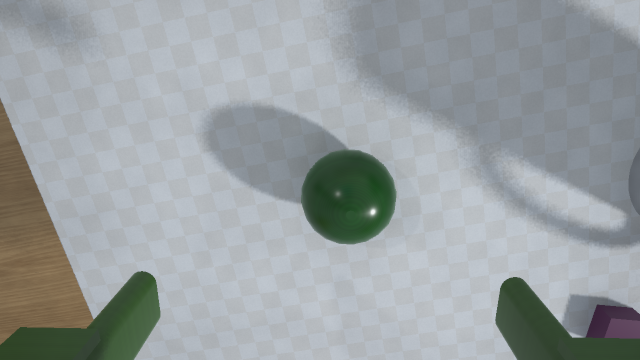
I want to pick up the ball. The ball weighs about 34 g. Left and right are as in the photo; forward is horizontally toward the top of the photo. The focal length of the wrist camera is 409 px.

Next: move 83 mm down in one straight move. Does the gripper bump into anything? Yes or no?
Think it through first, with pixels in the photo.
Path of the gripper's tip: (326, 299) to (327, 200)
Height above the table: 115 mm to 32 mm
Nothing is in the way.
Answer: No

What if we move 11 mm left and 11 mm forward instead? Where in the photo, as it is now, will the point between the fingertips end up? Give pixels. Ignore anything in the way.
(288, 265)

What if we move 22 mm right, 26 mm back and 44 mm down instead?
(381, 291)

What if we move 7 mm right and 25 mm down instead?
(347, 257)

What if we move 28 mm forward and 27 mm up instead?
(328, 260)

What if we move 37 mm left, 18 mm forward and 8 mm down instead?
(203, 230)

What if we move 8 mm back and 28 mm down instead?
(327, 272)

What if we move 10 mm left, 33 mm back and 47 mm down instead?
(304, 301)

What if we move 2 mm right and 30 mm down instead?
(331, 250)
